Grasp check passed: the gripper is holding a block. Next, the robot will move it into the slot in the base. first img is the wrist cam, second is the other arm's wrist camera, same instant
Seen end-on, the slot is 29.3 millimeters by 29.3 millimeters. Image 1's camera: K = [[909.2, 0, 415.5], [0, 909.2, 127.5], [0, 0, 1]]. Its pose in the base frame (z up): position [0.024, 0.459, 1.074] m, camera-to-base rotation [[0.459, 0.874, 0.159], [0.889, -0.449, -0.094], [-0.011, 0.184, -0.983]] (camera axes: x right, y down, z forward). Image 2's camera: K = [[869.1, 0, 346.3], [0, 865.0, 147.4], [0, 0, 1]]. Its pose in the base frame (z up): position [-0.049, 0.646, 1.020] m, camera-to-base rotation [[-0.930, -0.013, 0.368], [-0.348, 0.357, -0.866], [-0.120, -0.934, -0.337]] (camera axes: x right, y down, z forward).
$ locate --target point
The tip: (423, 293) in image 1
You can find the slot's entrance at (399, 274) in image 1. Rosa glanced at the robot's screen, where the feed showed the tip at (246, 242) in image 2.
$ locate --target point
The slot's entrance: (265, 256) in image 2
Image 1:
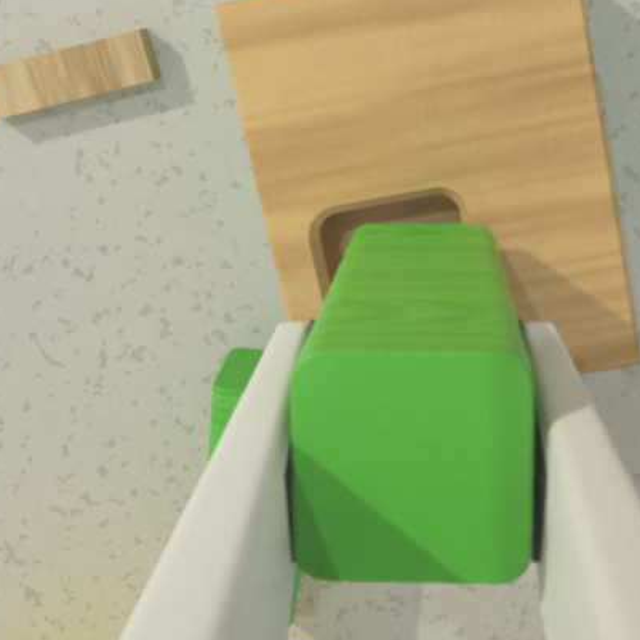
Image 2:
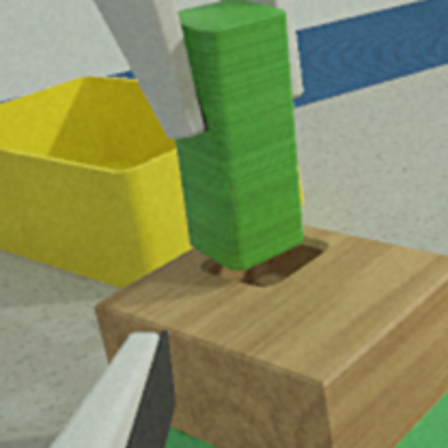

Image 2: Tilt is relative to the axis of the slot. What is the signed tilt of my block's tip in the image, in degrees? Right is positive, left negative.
-3°
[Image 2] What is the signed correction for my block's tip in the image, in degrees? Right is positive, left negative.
3°
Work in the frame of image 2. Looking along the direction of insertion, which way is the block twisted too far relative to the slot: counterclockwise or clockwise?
clockwise
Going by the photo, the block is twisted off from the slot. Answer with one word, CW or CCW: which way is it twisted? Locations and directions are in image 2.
CW
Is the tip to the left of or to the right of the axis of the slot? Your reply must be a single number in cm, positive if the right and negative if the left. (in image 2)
-0.5
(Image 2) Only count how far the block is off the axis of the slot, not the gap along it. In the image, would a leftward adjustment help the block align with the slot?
No
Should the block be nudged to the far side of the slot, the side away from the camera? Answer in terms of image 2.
Yes
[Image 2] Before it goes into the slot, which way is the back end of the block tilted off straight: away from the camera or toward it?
The back end is tilted 4° toward the camera.
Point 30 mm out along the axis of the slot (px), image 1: (394, 334)
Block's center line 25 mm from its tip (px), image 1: (420, 334)
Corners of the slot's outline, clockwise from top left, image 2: (200, 267), (261, 229), (328, 245), (268, 286)
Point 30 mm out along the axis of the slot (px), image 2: (250, 170)
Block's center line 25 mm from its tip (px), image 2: (238, 170)
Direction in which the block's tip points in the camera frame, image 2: [0.05, 0.92, 0.39]
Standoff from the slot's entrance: 0.7 cm
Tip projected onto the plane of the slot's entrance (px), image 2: (250, 261)
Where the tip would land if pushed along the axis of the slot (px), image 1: (423, 281)
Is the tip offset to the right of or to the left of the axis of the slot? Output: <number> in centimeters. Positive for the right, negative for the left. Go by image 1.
0.5
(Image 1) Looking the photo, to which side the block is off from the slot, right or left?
Right
